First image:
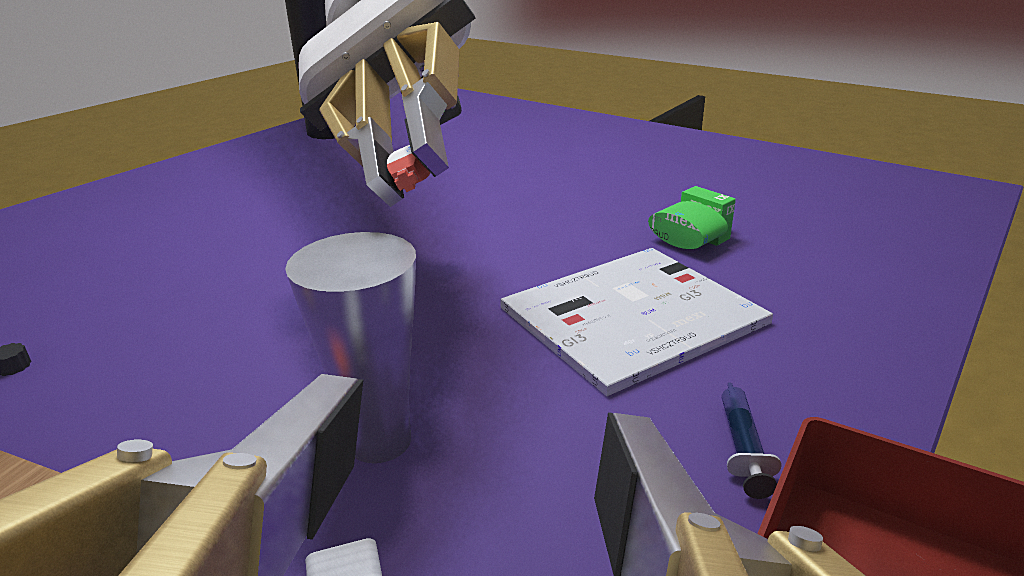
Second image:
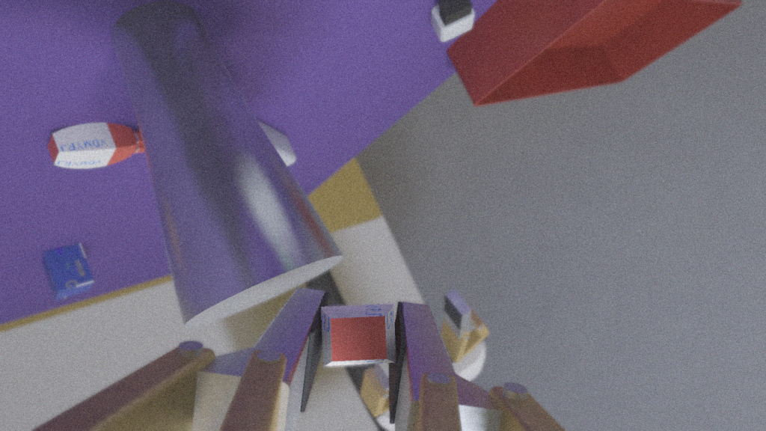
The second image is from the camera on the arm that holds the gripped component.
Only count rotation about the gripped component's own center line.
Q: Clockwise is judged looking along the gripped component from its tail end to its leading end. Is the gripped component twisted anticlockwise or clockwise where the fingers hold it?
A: Anticlockwise
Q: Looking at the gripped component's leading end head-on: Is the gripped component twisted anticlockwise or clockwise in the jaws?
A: Clockwise
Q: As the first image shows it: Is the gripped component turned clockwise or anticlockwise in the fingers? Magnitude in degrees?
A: Clockwise, 10°
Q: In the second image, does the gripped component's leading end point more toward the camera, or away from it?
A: Away
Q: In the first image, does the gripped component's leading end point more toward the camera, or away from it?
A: Toward
